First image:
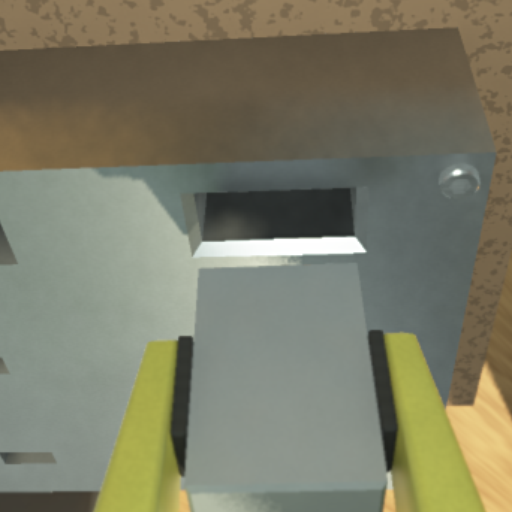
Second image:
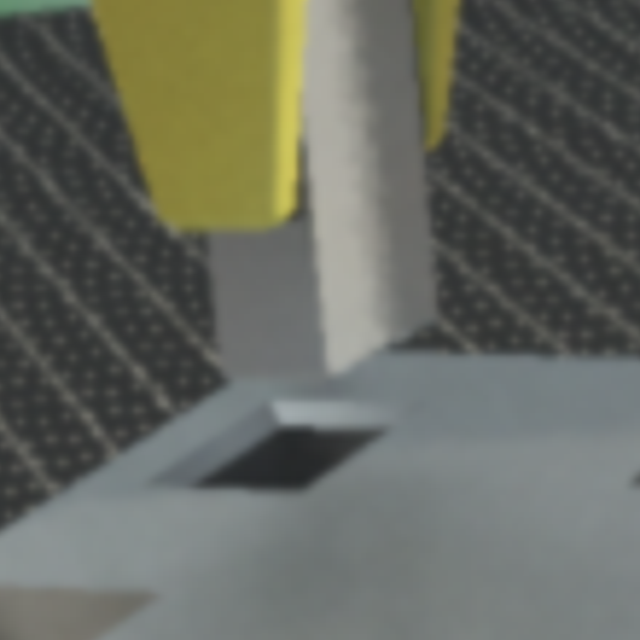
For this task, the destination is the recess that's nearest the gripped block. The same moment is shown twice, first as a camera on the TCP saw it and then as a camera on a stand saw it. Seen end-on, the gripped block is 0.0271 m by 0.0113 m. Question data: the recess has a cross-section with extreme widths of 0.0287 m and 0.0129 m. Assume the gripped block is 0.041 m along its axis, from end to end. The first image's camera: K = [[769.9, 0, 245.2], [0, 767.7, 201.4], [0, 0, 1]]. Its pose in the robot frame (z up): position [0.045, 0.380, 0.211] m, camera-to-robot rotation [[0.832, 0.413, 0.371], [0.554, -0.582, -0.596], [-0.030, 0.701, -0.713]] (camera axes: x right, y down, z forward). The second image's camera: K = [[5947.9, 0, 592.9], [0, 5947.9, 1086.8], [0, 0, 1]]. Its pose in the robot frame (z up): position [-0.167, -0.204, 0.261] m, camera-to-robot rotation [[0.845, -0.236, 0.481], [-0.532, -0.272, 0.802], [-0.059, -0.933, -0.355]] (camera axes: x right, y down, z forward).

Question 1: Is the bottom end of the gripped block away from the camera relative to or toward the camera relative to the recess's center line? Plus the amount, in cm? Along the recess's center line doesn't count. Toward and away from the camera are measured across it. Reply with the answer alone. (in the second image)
Toward, 0.22 cm
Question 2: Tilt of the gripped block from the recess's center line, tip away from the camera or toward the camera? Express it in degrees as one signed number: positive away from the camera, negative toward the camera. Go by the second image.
-2
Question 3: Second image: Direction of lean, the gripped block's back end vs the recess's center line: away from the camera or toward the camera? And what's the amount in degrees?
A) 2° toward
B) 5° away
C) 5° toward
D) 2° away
D
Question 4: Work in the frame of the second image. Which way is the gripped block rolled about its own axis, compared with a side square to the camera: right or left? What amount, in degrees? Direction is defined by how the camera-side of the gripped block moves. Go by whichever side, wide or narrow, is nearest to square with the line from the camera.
Left, 25°
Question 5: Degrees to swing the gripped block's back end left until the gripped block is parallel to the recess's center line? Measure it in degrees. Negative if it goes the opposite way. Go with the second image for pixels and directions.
-1
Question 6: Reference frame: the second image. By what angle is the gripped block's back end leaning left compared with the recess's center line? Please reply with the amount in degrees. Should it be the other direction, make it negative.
1
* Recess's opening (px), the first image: (276,223)
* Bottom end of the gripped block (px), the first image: (278,283)
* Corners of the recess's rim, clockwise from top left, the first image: (192,201), (357,195), (355,245), (201,250)
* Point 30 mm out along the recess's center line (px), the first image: (275,365)
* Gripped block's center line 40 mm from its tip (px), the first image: (286,501)
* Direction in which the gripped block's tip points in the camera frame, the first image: [0.00, -0.68, 0.74]
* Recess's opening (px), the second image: (285,444)
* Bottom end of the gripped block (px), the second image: (332,353)
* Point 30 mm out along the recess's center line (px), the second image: (261,142)
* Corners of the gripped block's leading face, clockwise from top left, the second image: (232,382), (338,325), (428,325), (325,382)
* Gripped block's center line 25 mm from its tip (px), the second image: (308,96)
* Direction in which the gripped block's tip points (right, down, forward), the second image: [0.08, 0.94, 0.32]
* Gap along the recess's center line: 0.94 cm
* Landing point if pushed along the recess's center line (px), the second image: (339,446)
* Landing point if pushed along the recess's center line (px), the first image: (278,244)
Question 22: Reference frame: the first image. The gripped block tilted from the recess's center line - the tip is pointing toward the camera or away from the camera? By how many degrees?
Away, 2°
